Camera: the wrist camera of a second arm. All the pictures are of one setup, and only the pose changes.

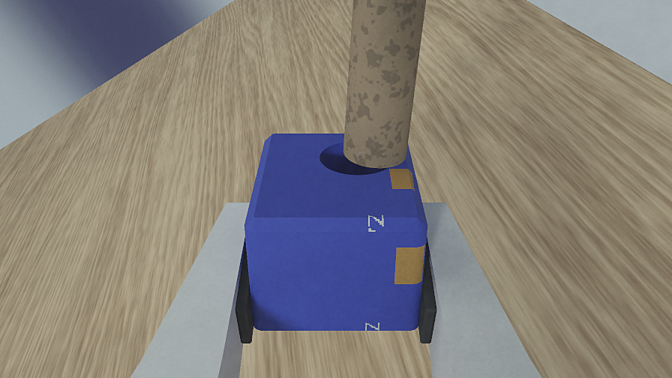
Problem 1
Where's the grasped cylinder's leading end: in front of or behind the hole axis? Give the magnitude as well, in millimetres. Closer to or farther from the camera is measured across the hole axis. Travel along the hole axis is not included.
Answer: behind, 1.3 mm

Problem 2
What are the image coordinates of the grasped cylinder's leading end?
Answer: (374, 152)

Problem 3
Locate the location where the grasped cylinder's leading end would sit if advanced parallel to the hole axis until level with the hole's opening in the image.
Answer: (374, 155)

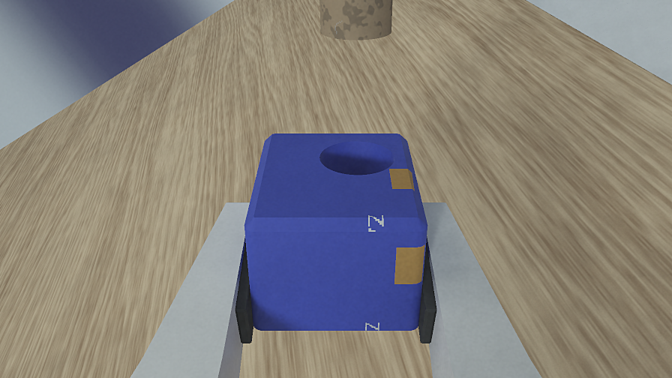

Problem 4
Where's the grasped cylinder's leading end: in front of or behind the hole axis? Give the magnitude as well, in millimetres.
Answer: in front, 0.2 mm

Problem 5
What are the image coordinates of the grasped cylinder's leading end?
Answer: (356, 31)

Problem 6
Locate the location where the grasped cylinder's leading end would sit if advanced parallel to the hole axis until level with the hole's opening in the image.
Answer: (353, 157)
